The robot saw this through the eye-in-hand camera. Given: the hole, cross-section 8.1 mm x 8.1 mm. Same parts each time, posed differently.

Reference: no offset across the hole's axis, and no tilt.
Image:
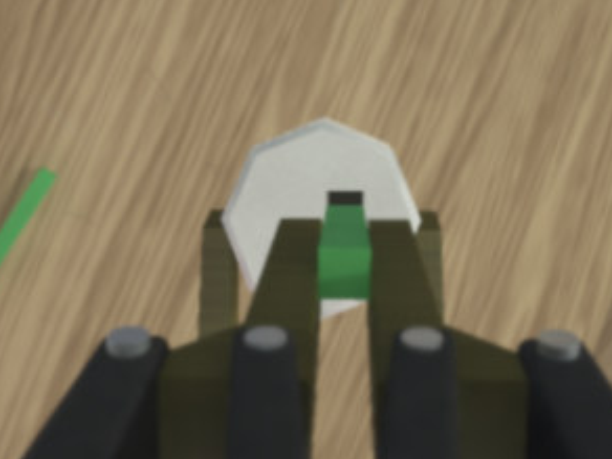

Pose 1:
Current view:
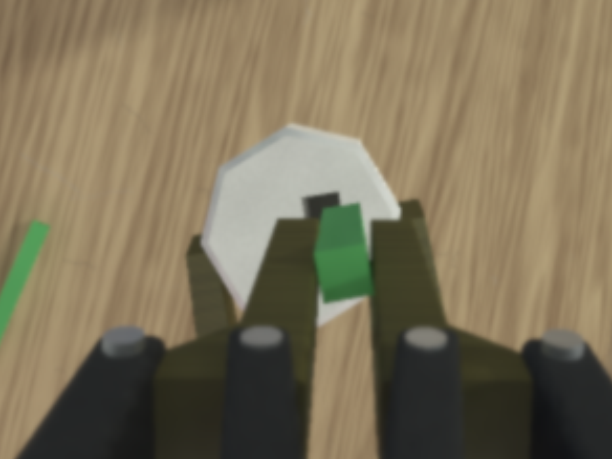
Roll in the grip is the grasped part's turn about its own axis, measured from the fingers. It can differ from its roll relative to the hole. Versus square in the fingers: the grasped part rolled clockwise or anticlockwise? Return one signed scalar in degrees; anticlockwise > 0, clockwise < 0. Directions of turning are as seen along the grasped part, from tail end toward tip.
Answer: +11

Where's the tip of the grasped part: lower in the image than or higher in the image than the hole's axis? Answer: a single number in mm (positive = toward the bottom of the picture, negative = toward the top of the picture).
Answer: 0

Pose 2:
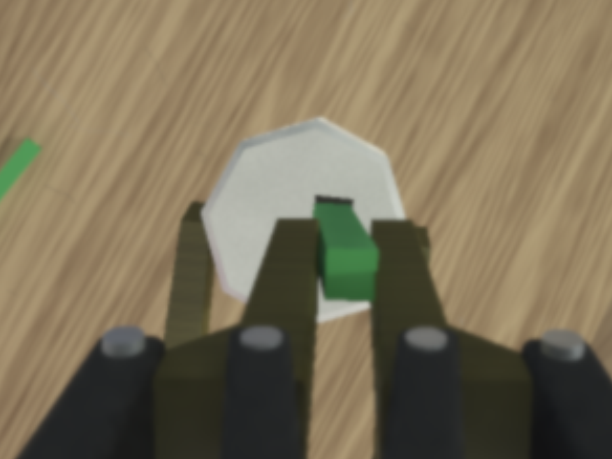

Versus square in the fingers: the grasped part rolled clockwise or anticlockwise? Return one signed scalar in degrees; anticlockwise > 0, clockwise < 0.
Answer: -2

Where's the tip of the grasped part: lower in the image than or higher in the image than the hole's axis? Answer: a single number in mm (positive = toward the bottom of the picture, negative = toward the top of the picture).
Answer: 0

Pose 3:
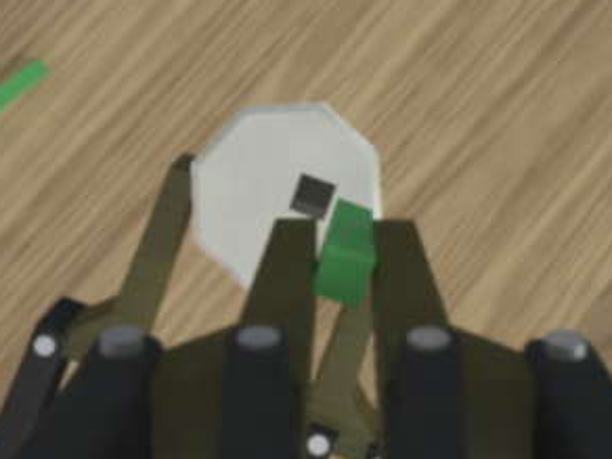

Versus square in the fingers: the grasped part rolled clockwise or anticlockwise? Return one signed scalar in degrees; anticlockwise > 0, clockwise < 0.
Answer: -19

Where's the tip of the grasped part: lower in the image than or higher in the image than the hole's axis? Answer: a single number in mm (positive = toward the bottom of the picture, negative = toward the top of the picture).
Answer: +3

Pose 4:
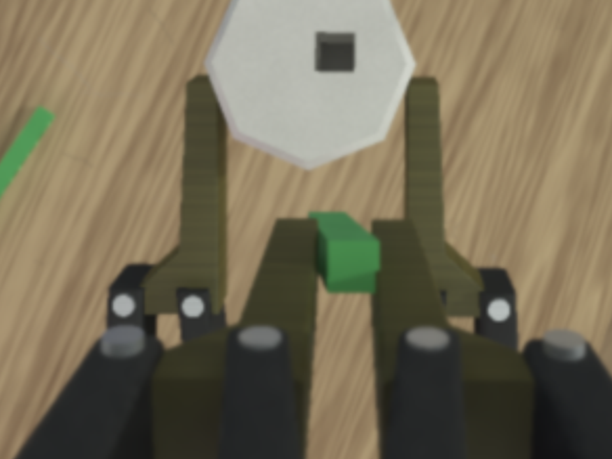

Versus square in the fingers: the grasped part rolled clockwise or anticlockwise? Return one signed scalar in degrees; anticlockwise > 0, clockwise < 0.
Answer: 0

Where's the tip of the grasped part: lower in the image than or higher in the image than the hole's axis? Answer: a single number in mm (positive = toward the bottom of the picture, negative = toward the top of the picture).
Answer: +35

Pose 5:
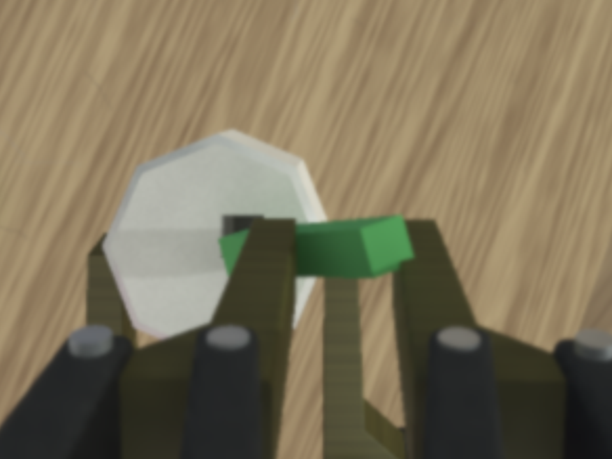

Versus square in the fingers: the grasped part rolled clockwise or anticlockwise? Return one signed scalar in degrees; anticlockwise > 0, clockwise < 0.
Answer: +18

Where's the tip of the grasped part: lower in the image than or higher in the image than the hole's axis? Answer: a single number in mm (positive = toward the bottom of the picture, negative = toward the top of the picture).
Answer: +3

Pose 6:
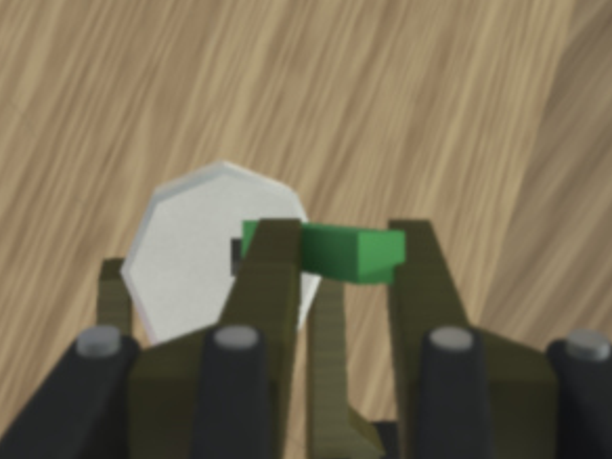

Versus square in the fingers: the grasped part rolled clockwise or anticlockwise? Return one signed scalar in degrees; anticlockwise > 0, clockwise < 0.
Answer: +1

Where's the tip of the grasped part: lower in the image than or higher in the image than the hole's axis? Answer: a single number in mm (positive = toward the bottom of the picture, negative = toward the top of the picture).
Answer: -7

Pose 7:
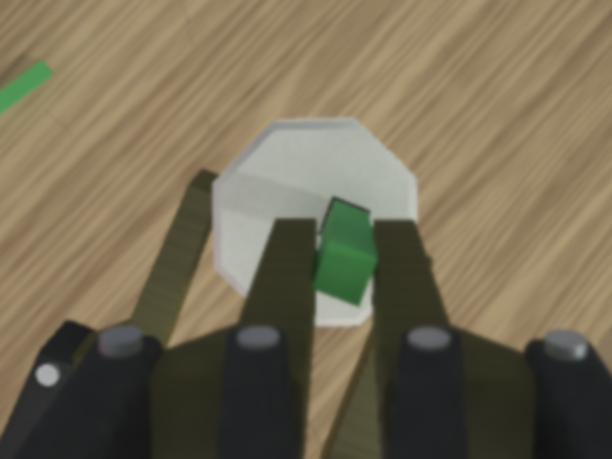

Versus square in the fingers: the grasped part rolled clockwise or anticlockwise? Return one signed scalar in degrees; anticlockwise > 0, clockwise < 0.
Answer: -21

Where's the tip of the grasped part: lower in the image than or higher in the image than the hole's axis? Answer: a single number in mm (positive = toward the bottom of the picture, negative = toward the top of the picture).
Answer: 0
